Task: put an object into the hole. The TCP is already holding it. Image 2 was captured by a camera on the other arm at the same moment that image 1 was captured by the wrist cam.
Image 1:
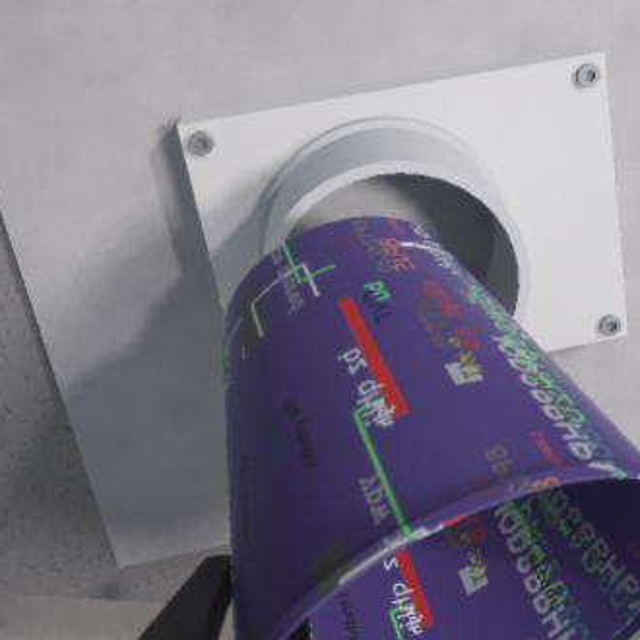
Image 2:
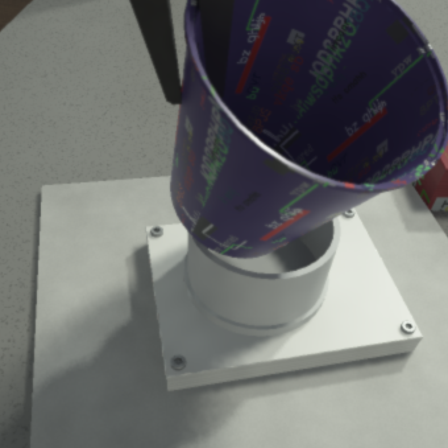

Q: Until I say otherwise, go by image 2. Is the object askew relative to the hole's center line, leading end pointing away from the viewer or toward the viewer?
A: away
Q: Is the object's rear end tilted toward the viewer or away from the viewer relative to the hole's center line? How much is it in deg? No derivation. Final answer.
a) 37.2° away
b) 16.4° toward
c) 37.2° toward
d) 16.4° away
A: b
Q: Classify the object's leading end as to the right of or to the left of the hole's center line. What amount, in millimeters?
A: left, 13.4 mm
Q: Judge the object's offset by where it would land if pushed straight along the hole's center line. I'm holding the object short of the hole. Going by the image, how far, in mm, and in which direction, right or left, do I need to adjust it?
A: 13.4 mm, right
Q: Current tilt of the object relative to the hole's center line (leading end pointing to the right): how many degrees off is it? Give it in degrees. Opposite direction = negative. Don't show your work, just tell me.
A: -17.7
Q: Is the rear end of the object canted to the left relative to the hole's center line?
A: no
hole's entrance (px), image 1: (397, 291)
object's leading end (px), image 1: (343, 311)
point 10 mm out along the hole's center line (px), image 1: (401, 310)
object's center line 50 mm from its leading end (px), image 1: (423, 498)
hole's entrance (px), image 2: (264, 220)
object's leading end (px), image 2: (235, 197)
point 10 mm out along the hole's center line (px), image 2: (267, 202)
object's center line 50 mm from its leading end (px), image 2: (288, 120)
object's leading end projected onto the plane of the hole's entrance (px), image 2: (233, 218)
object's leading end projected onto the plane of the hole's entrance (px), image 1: (342, 290)
